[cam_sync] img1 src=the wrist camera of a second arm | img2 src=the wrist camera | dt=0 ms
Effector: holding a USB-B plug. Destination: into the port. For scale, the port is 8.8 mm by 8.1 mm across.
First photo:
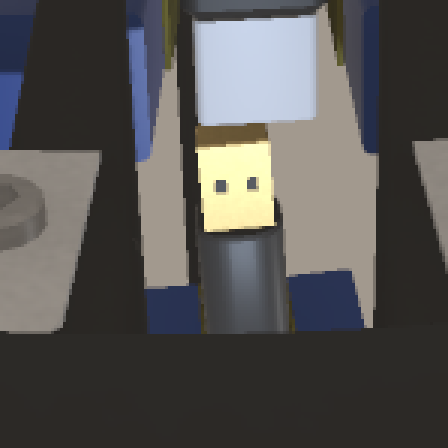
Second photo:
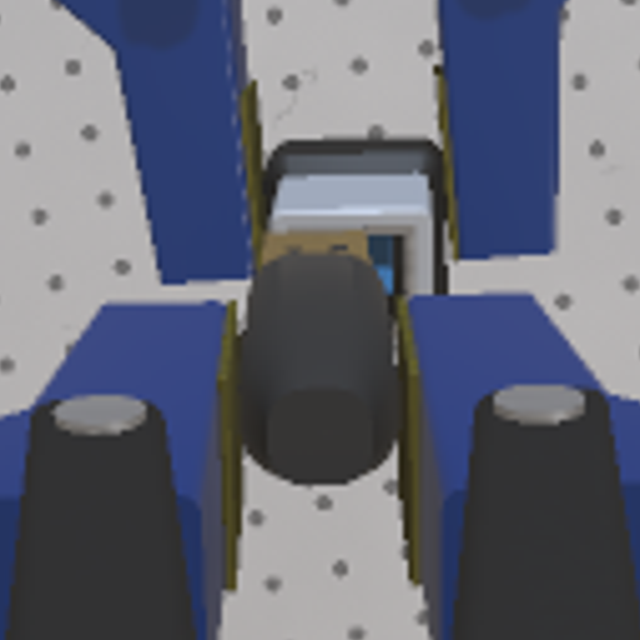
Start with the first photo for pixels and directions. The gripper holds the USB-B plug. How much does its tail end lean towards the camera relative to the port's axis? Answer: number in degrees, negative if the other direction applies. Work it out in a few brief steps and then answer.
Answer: Tip at (230, 127)
30 mm back along its center line: (247, 324)
If it were straight, that would be at (237, 325)
The difference has a component of 0.3 px closer to the camera
At about 5.01 px/mm, that's 0.3 / 5.01 = 0.1 mm
Its tail end leans asin(0.1 / 30) = 0° that way
Answer: 0
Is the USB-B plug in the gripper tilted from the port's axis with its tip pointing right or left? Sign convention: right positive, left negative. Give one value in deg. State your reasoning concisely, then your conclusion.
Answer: Tip at (230, 127)
30 mm back along its center line: (247, 324)
If it were straight, that would be at (237, 325)
The difference has a component of 10.4 px right
At about 7.95 px/mm, that's 10.4 / 7.95 = 1.3 mm
Its tail end leans asin(1.3 / 30) = 2° that way, so its tip points left
Answer: -2
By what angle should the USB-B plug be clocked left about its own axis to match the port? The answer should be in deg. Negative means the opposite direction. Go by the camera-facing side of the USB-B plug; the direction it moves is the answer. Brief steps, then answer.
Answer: Across its tip, its midline runs from (195, 130) to (265, 124)
Matched to the port, that would run from (195, 130) to (265, 124)
So it's rolled about 0°
Answer: 0
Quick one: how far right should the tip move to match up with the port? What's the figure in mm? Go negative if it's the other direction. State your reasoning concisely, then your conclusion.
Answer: Tip at (230, 127), port at (254, 97)
Gap along the axis ≈ 2.9 mm
Pushed straight in, it lands at (230, 105)
Its miss has a component of 24.0 px left
Scale that way ≈ 8.82 px/mm
Offset = 24.0 / 8.82 = 2.7 mm
Answer: +2.7
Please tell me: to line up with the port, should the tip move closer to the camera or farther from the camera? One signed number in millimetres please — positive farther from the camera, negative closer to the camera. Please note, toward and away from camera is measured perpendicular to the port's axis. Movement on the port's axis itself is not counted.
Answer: +1.7
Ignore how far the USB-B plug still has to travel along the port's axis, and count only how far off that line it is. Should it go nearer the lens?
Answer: No
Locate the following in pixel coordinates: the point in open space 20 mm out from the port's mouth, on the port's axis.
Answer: (256, 237)
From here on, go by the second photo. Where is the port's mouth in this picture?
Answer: (352, 283)
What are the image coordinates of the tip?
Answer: (316, 275)
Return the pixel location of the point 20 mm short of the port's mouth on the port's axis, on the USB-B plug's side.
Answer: (347, 357)
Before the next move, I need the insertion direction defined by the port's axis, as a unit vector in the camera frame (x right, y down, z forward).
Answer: [0.09, -0.18, 0.98]
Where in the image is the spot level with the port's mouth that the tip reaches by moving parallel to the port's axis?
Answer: (317, 265)
